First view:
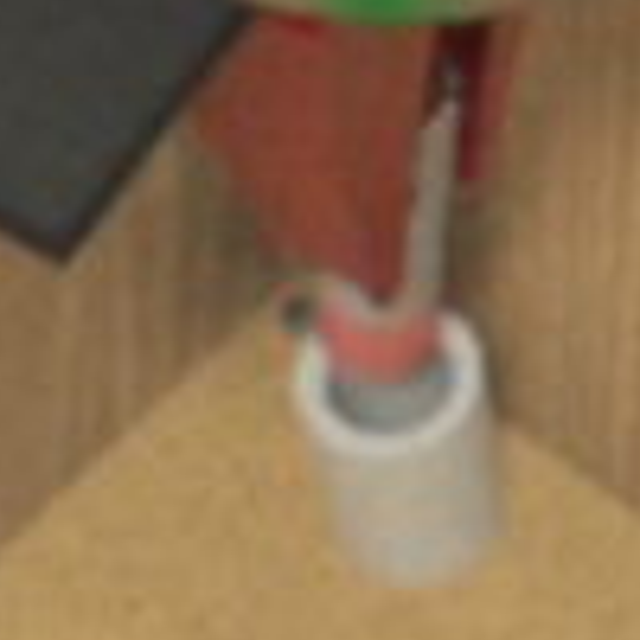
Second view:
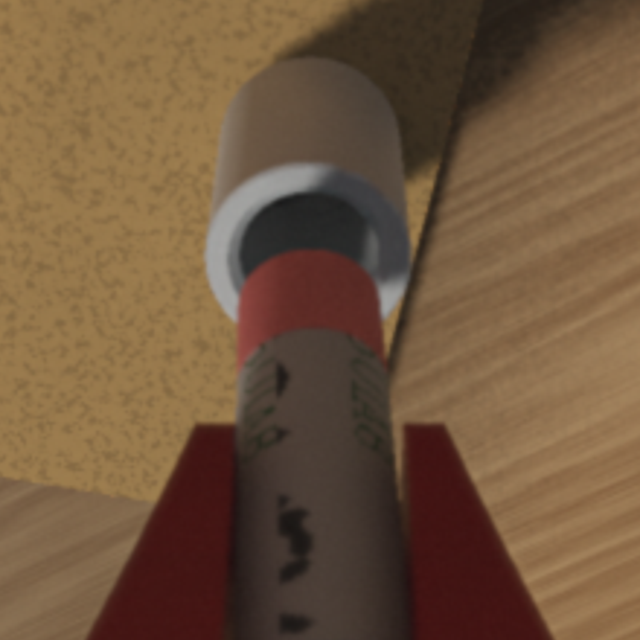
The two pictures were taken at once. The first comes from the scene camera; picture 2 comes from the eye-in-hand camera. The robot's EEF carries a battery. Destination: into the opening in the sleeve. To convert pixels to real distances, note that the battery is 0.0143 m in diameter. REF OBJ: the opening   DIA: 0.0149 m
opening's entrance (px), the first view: (387, 372)
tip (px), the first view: (374, 323)
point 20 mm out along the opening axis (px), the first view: (365, 277)
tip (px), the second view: (309, 306)
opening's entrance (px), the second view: (308, 261)
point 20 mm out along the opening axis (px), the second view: (307, 357)
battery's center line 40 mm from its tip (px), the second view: (321, 608)
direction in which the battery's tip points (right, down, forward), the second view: [-0.03, -0.72, 0.70]
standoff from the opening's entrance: 10.2 mm
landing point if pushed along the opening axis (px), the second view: (309, 259)
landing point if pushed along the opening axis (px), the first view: (386, 370)
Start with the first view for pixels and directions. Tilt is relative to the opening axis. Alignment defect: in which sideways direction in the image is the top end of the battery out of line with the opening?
Right
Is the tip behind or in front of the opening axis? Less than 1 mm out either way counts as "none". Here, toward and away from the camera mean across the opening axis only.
none
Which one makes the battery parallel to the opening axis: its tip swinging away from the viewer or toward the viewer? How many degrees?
toward, 5°
